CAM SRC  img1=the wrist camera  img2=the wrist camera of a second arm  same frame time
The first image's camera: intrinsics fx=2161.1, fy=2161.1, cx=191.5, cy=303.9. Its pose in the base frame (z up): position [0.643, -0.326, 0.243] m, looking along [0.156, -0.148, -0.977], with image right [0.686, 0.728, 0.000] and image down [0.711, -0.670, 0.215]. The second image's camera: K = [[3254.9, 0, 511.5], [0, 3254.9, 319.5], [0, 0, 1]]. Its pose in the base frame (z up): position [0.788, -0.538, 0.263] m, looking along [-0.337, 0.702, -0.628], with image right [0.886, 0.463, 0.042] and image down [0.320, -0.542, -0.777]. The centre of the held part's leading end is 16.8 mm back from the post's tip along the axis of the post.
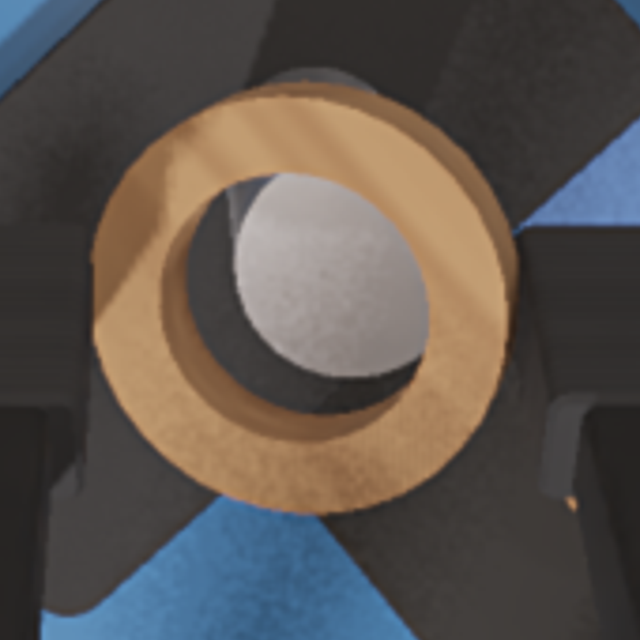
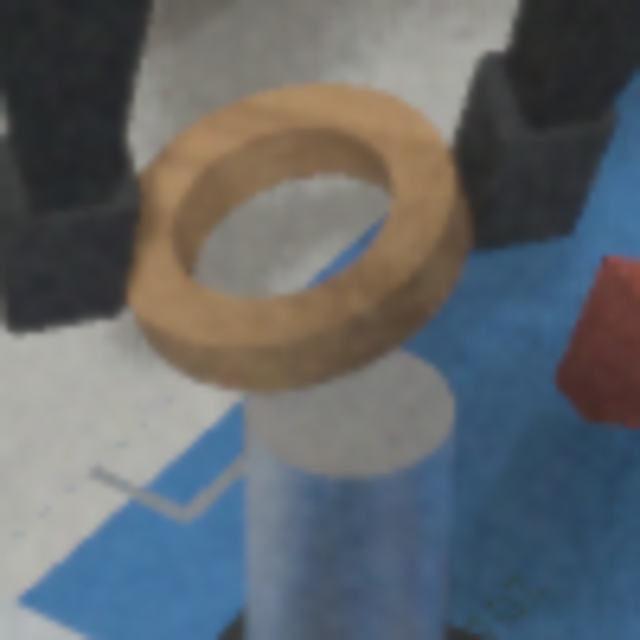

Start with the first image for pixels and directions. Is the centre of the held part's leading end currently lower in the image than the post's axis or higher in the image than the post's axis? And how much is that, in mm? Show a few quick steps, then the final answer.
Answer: Leading end at (314, 287), post at (352, 263)
Gap along the axis ≈ 16.8 mm
Pushed straight on, it lands at (302, 244)
Its miss has a component of 18.9 px toward the top of the picture
Scale that way ≈ 11.98 px/mm
Offset = 18.9 / 11.98 = 1.6 mm
Answer: 1.6 mm higher
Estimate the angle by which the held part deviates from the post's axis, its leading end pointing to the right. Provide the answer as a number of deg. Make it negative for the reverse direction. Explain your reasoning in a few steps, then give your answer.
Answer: Leading end at (314, 287)
10 mm back along its center line: (278, 324)
If it were straight, that would be at (322, 317)
The difference has a component of 43.4 px to the left
At about 14.32 px/mm, that's 43.4 / 14.32 = 3.0 mm
Its rear end leans asin(3.0 / 10) = 17° that way, so its leading end points to the right
Answer: 17
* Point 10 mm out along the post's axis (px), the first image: (362, 289)
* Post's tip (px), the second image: (349, 407)
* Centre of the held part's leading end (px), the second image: (301, 259)
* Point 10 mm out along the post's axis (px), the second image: (350, 322)
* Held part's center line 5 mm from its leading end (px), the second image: (286, 221)
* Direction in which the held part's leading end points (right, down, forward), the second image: [0.23, 0.65, 0.73]
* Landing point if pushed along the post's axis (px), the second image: (301, 404)
